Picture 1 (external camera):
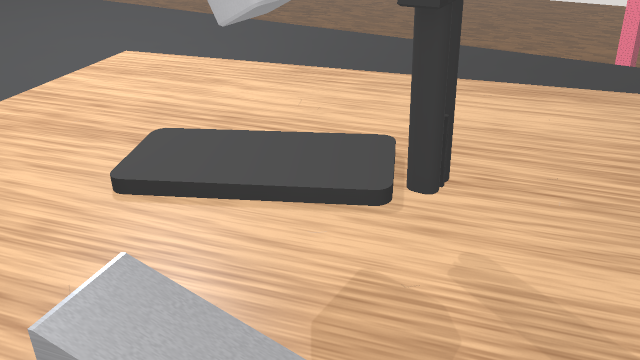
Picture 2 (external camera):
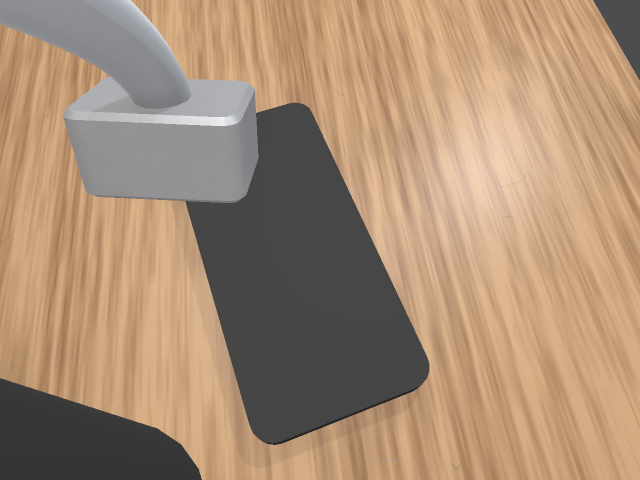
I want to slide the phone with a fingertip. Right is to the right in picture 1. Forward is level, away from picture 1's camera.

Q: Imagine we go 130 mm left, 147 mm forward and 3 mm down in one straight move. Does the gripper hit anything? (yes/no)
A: no
